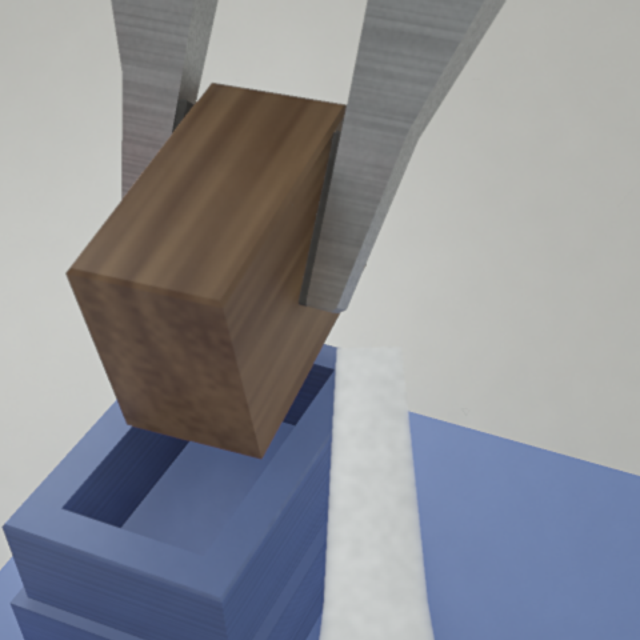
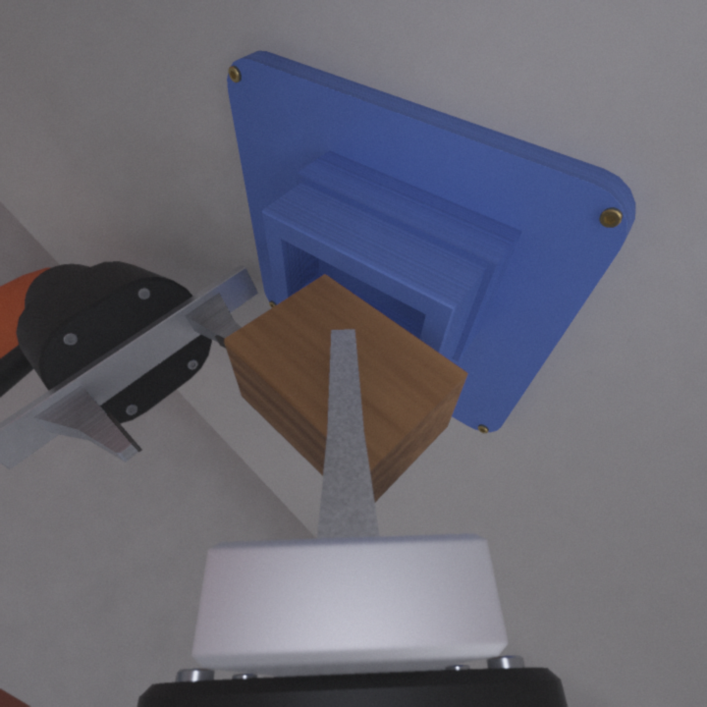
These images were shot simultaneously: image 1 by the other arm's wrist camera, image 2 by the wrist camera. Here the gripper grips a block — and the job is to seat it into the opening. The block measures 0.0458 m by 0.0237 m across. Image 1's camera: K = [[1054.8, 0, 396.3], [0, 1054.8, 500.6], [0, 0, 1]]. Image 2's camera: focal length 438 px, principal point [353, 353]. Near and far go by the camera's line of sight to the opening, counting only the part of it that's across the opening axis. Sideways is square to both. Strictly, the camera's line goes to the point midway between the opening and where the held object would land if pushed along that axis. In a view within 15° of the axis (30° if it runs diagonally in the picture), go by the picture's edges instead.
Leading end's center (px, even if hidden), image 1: [253, 343]
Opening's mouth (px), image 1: [207, 434]
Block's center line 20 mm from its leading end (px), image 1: [232, 251]
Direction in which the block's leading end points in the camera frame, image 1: [0.05, 0.58, 0.81]
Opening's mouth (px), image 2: [347, 306]
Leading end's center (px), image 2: [387, 348]
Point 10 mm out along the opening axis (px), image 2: [326, 327]
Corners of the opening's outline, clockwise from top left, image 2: [280, 238], [426, 314], [411, 370], [288, 299]
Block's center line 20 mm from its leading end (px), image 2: [333, 393]
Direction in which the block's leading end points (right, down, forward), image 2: [0.70, -0.55, 0.46]
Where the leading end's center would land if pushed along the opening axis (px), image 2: [399, 334]
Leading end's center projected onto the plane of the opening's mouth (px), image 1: [256, 371]

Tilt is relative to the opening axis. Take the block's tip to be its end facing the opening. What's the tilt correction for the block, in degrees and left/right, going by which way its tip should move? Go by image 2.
9° left

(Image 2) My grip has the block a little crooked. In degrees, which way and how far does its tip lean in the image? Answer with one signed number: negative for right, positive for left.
-9°

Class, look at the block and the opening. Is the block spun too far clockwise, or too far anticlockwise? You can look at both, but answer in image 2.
anticlockwise

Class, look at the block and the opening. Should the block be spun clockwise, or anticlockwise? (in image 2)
clockwise

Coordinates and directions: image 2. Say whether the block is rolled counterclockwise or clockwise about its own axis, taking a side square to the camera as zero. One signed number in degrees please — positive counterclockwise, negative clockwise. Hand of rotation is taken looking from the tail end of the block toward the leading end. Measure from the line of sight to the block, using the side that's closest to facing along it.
26

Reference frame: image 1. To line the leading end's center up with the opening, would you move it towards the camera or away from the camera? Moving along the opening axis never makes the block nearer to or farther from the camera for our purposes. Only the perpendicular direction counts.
Towards

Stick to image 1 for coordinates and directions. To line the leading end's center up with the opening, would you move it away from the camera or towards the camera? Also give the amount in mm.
14.7 mm towards
